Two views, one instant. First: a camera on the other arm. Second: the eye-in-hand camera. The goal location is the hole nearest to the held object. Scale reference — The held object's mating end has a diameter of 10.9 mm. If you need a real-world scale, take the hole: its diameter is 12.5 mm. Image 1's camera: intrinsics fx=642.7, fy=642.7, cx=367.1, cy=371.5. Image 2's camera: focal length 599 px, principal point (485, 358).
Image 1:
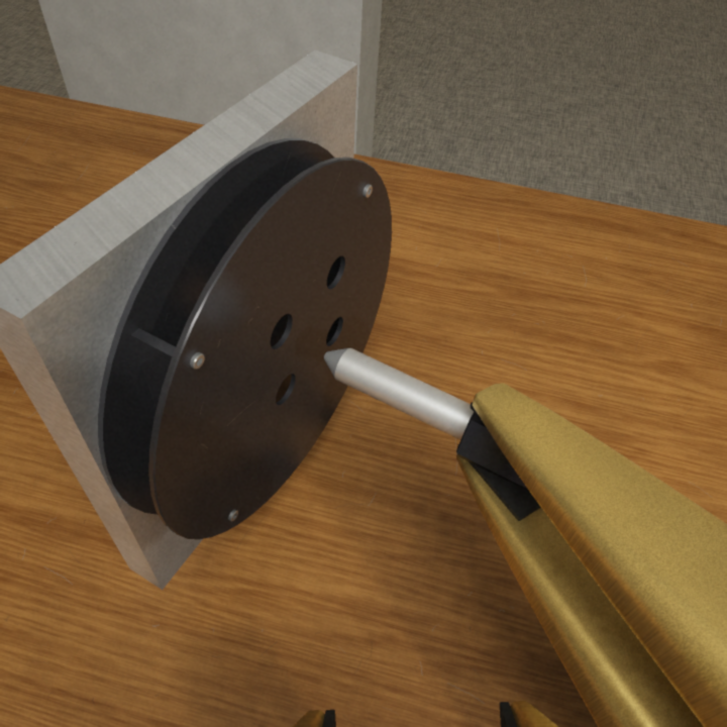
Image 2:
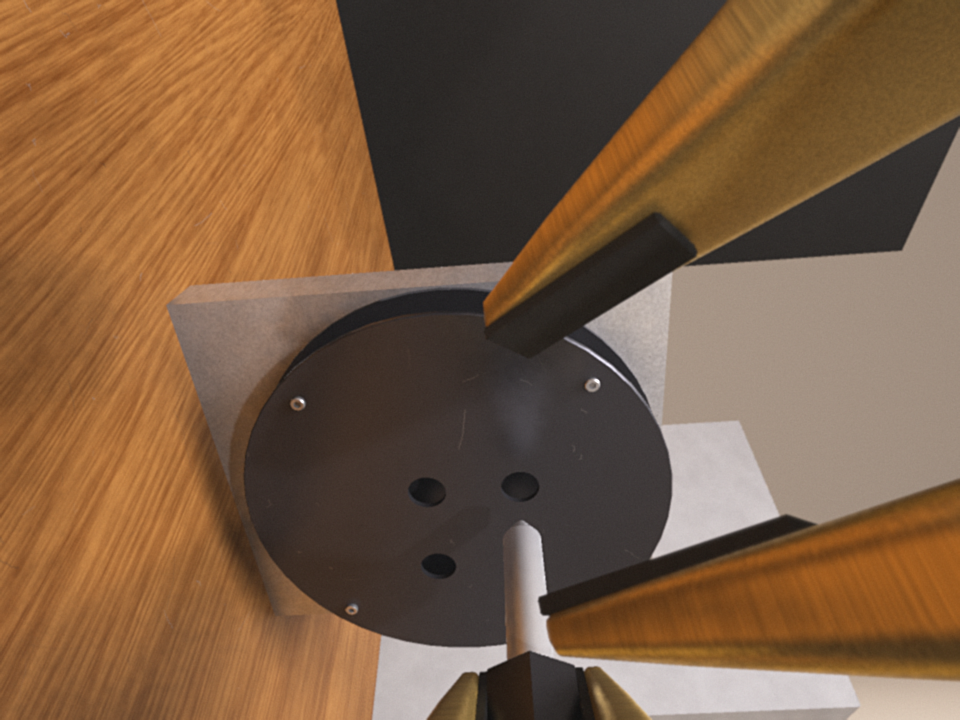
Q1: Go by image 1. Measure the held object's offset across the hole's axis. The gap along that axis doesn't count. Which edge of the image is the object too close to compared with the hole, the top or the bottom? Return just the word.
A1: bottom
